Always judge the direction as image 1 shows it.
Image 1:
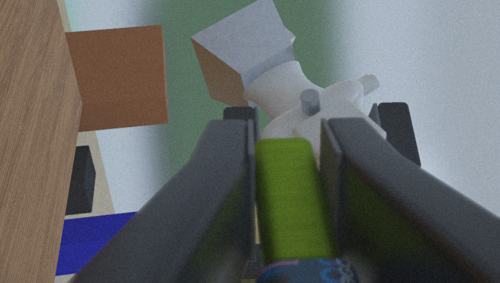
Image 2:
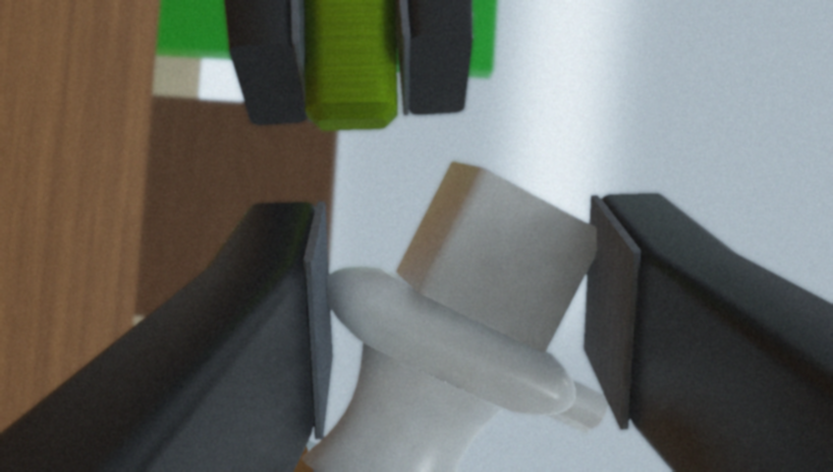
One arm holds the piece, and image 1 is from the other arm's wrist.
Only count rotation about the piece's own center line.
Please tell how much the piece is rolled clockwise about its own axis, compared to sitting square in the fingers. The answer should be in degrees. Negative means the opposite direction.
-12.3
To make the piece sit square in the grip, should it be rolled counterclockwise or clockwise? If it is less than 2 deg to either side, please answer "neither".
Clockwise
